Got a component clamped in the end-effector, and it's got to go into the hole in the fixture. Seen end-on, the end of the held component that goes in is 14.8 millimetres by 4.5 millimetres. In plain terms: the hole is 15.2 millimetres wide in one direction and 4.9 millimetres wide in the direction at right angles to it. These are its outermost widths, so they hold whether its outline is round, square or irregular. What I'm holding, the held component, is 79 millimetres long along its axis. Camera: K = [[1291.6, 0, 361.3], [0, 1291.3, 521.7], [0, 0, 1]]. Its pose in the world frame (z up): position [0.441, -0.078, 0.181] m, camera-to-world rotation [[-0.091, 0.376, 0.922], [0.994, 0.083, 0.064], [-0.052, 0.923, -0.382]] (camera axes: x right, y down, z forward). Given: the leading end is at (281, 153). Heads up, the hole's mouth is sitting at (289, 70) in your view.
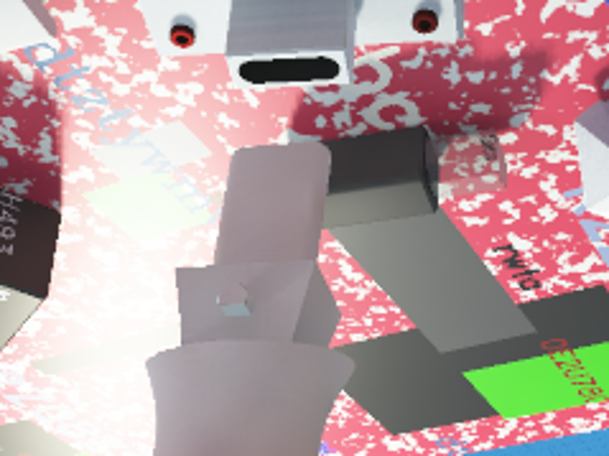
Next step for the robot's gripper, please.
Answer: Swing the component's tail end 3° to the right, pivoting on its leading end. Twist it 6° clockwise, as seen from its tail end. Shift the component 2.0 mm further from the camera. Then slide it straight in.
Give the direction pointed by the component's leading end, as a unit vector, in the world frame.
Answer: [-0.01, 0.05, -1.00]
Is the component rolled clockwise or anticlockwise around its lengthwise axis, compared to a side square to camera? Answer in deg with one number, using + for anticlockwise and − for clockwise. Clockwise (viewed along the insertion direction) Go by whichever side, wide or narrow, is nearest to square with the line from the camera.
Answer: 23
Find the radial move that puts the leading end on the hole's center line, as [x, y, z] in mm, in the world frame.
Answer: [2.0, -0.1, 0.0]
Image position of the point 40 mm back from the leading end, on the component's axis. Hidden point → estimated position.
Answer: (242, 406)
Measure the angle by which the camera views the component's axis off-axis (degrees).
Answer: 53°
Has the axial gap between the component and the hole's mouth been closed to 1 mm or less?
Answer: No
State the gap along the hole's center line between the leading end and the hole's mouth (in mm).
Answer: 16.6 mm
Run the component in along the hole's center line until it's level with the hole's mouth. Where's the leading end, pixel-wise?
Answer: (289, 61)
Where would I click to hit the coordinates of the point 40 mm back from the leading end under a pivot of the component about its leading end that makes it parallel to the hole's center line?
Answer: (257, 406)
